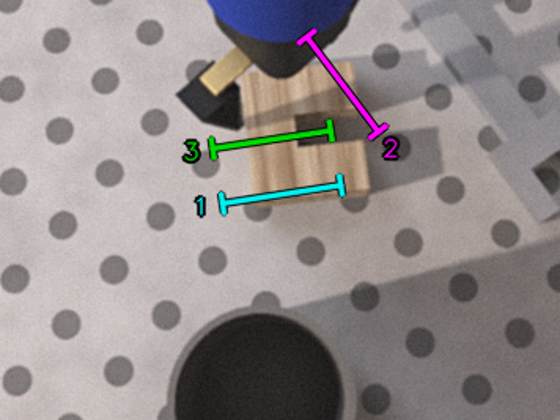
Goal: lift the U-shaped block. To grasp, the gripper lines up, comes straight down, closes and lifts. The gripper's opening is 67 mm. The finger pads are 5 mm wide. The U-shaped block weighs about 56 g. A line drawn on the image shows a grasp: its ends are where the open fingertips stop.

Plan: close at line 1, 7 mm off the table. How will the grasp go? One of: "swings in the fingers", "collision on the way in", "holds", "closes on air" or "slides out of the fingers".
collision on the way in
